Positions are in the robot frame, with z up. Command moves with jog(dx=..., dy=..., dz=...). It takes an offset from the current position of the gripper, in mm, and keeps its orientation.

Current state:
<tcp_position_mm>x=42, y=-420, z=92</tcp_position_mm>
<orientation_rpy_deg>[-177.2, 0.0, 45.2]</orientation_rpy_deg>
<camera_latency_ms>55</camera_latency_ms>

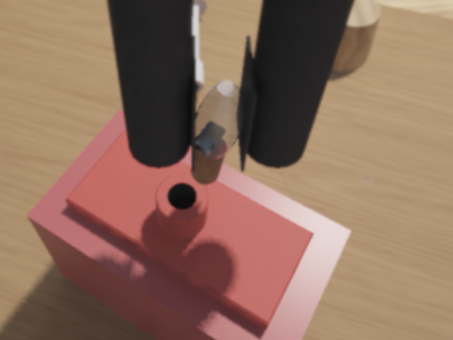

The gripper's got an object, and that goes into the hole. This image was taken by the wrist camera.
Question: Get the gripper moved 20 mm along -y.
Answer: jog(dx=0, dy=-20, dz=0)

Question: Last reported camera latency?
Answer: 55 ms
